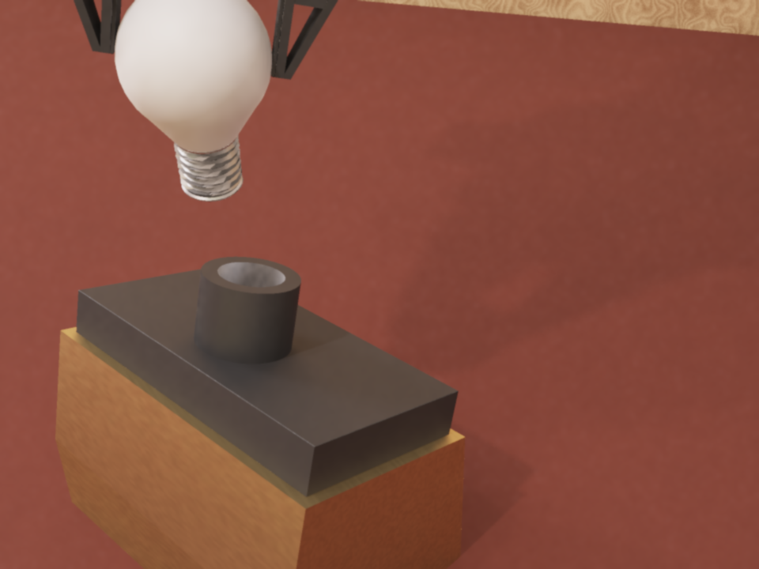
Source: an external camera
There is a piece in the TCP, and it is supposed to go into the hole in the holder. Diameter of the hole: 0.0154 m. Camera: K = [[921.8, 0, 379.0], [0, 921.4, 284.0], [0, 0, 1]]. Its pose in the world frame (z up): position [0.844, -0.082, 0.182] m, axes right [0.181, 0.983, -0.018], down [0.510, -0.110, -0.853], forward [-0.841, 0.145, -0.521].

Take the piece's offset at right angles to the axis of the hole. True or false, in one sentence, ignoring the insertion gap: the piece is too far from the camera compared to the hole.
True, it is too far from the camera.

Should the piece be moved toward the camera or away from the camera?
toward the camera

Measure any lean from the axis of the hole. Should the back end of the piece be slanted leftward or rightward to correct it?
It should be slanted rightward.

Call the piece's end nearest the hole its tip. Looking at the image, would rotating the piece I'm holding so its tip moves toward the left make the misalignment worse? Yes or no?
No

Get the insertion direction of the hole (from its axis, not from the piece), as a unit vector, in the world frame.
[0.15, -0.21, -0.97]

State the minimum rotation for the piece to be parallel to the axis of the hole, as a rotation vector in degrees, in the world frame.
[-13, -23, 3]

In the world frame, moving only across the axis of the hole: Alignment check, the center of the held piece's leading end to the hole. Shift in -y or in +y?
+y

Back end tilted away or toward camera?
toward

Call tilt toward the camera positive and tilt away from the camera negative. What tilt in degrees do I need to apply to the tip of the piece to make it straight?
+24°

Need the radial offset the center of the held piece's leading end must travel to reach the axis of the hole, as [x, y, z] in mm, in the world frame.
[5.8, 10.4, -1.4]
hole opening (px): [251, 274]
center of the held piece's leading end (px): [212, 183]
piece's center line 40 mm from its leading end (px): [189, 21]
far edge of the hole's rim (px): [252, 262]
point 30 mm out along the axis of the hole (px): [267, 145]
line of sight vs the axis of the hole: 69 degrees
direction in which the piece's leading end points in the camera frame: [-0.02, 0.71, 0.71]
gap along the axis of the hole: 18.7 mm
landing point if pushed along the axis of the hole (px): [204, 261]
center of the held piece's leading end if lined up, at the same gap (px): [261, 195]
